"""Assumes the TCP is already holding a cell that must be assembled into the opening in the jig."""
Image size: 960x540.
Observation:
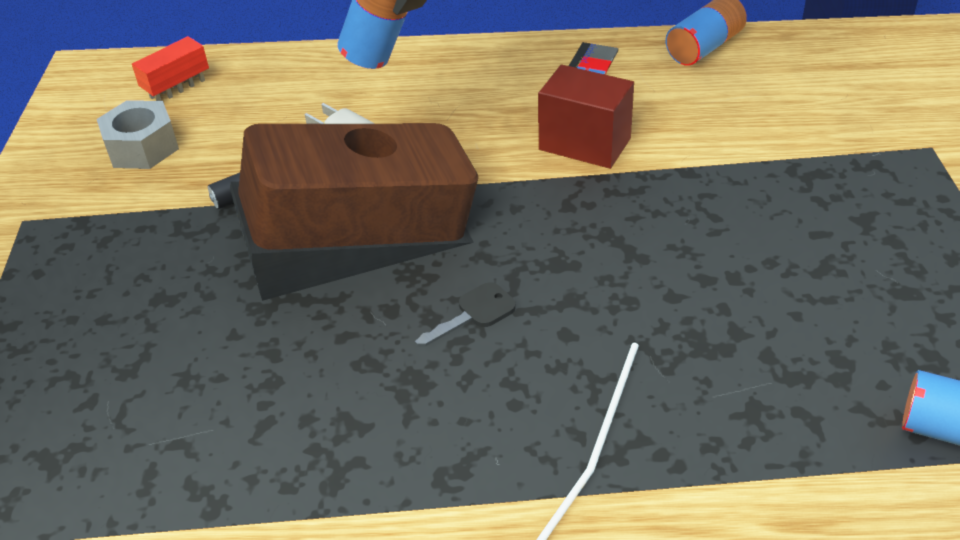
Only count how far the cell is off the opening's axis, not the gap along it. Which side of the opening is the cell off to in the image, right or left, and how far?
Left, 11.2 mm

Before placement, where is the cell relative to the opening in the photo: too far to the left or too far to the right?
It's too far to the left.

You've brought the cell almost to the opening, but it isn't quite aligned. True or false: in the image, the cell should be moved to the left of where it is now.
False

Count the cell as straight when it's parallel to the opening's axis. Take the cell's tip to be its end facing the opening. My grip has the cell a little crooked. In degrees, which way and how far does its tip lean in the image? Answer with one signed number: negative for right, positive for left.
9°

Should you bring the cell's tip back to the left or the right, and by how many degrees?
The right, 9°

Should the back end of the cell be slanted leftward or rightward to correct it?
It should be slanted leftward.

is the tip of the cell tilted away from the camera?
yes

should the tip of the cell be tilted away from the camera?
no

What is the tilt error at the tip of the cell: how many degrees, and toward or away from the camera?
6° away from the camera

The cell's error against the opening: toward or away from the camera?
Away
